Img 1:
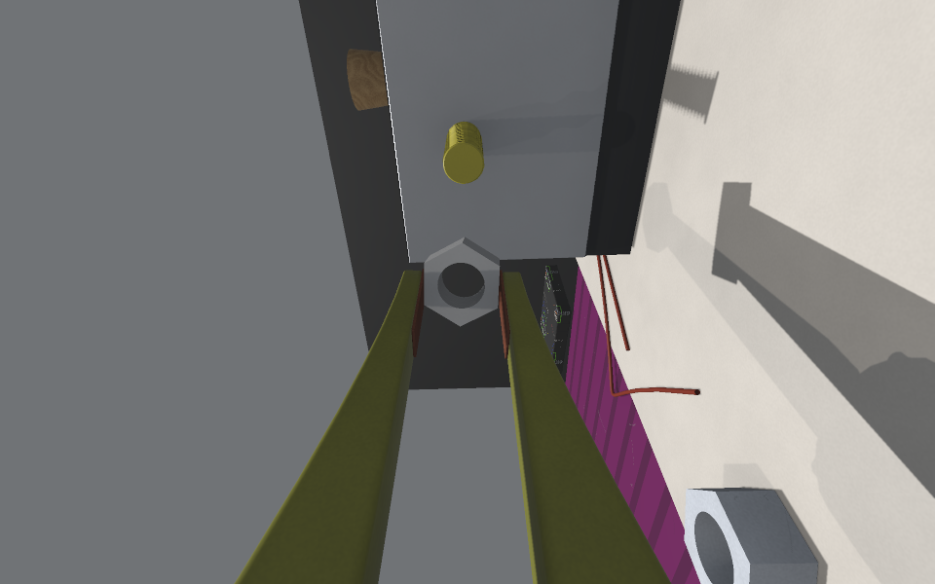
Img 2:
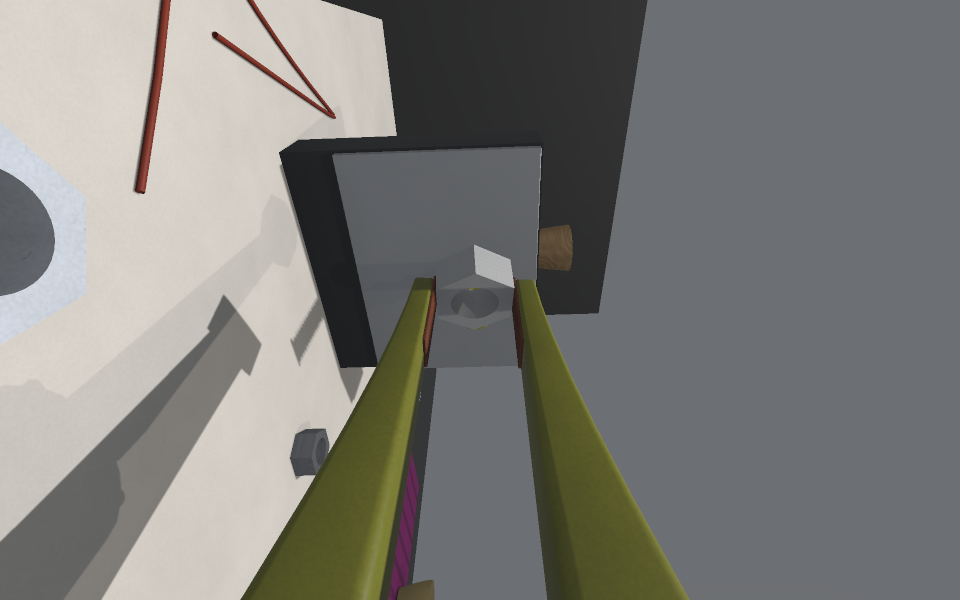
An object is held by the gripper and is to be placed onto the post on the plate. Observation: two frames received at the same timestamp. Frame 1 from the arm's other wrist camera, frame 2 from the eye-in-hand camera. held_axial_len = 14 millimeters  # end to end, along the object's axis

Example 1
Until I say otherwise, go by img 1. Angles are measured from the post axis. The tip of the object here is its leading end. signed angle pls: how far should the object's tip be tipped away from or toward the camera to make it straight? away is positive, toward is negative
-17°
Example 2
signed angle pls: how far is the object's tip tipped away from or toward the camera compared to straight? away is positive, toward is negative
+17°
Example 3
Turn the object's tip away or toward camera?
toward
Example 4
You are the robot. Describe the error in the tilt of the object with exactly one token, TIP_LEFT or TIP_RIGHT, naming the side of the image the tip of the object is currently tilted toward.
TIP_RIGHT
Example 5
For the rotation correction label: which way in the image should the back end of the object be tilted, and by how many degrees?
Right, 4°
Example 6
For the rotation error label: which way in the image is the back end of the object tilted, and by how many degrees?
Left, 4°
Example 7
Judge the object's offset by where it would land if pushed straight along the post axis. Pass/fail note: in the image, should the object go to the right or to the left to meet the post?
To the left
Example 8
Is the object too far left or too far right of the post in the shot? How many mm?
Right, 1.0 mm
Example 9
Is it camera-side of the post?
No.
